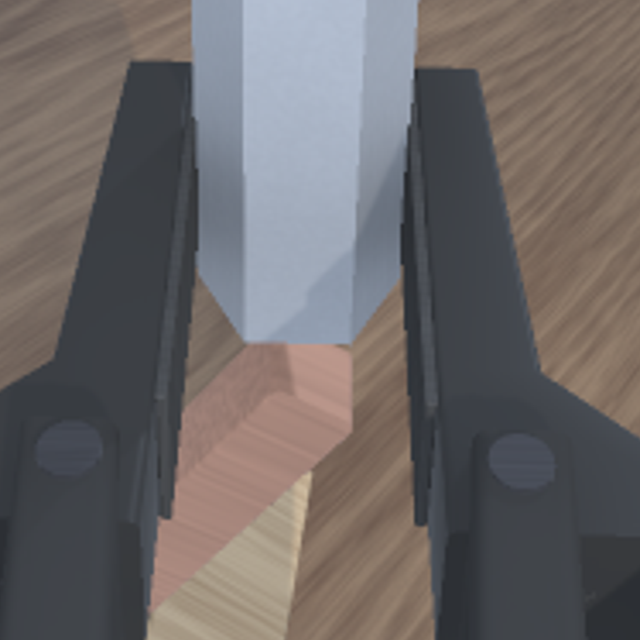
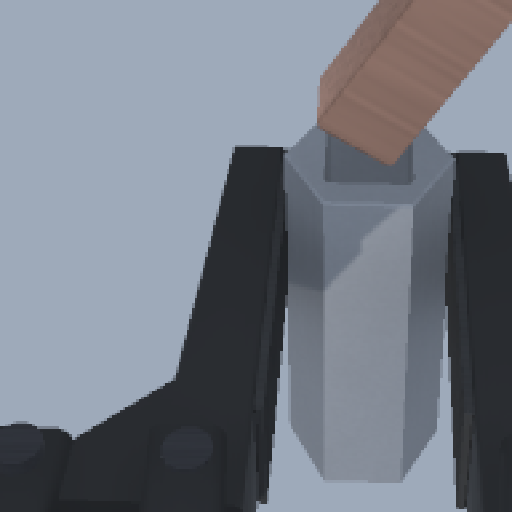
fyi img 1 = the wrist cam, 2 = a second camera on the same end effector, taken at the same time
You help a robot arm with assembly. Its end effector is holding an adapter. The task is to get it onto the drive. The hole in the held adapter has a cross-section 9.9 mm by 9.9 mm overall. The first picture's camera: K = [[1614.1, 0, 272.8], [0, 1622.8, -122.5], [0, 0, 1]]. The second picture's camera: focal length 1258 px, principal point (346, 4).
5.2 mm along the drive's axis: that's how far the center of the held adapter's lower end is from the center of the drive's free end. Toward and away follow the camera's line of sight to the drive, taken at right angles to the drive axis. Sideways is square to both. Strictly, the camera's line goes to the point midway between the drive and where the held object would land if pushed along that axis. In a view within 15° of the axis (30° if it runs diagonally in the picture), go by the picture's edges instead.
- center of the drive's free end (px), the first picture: (316, 371)
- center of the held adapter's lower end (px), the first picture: (298, 278)
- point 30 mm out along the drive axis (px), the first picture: (509, 186)
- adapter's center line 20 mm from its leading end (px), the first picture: (302, 115)
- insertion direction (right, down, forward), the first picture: [-0.55, 0.68, 0.49]
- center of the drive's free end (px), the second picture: (352, 124)
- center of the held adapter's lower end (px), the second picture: (369, 155)
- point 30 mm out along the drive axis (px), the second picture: (210, 303)
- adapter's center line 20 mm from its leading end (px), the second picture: (366, 286)
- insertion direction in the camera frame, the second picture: [0.55, -0.73, -0.41]
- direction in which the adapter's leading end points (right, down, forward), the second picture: [0.01, -0.85, -0.52]
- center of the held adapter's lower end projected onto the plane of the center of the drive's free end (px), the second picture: (395, 123)
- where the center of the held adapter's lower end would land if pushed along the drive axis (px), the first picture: (269, 308)
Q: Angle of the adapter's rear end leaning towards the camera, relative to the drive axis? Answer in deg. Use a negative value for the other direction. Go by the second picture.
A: -16
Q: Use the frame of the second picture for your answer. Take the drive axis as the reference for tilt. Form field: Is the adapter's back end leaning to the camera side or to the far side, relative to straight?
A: The back end leans 16° to the far side.
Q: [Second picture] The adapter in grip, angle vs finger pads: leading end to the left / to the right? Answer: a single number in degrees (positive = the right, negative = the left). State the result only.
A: 0
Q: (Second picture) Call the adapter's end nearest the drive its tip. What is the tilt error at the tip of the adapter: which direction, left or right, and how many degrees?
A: Left, 29°
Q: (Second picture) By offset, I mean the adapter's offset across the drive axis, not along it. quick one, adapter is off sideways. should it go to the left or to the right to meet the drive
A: to the left
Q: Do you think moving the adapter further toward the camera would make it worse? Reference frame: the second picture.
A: No
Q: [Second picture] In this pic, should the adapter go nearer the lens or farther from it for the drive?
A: Nearer
